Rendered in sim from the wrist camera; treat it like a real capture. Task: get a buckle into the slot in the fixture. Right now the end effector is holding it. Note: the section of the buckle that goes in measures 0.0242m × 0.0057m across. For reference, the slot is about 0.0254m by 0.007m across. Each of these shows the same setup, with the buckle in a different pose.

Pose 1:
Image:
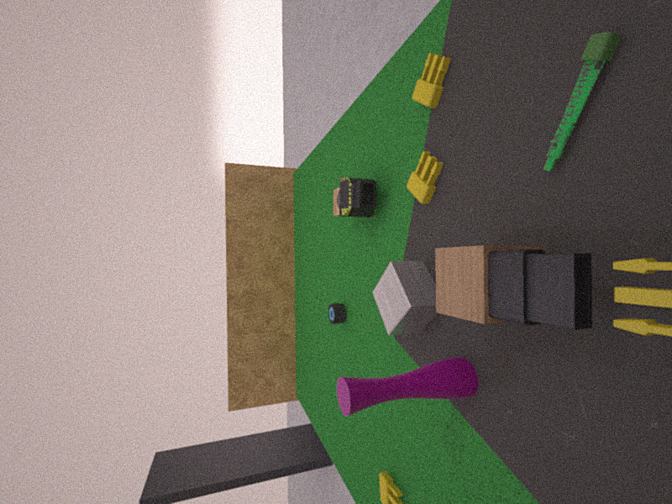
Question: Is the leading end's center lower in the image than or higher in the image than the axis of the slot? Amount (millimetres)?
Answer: 0.0 mm

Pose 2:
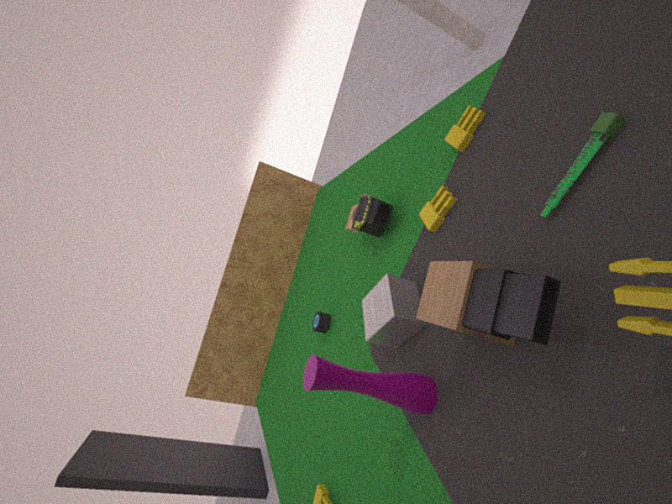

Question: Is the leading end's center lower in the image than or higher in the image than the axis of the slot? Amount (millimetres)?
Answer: 9.3 mm higher

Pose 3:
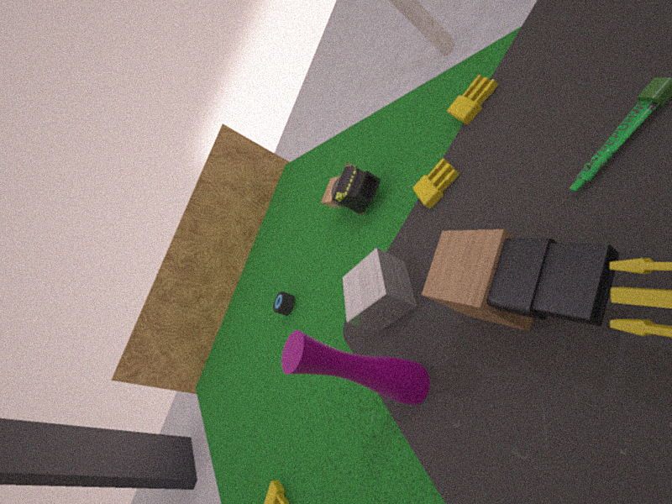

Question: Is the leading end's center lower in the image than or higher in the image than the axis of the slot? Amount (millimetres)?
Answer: 2.7 mm lower

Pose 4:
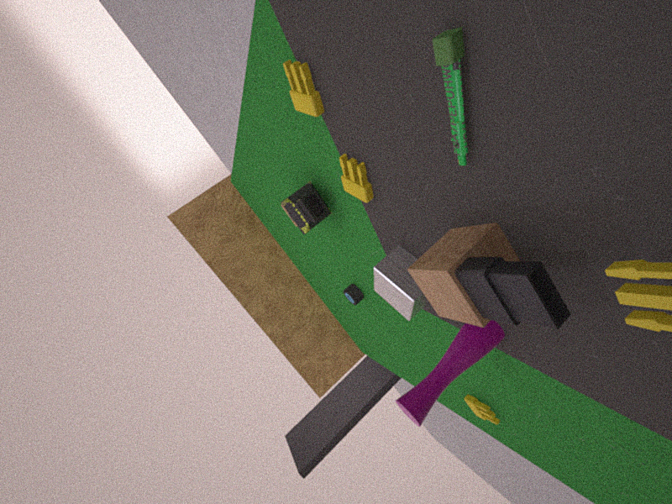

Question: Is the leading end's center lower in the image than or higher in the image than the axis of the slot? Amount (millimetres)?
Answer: 3.3 mm higher

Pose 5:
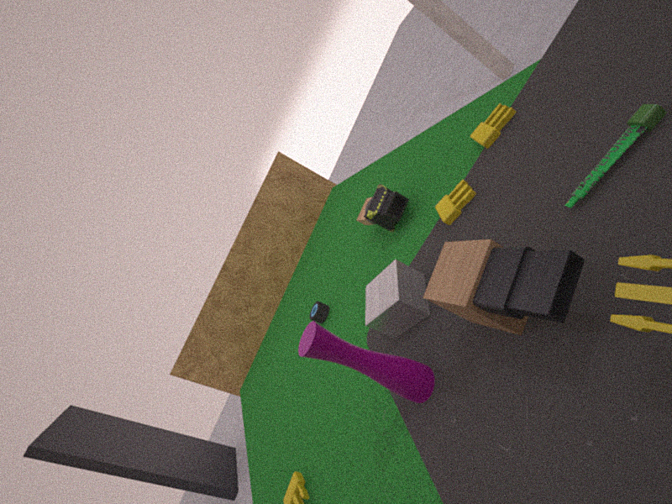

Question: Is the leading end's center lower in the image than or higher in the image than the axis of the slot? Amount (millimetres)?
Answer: 0.3 mm higher
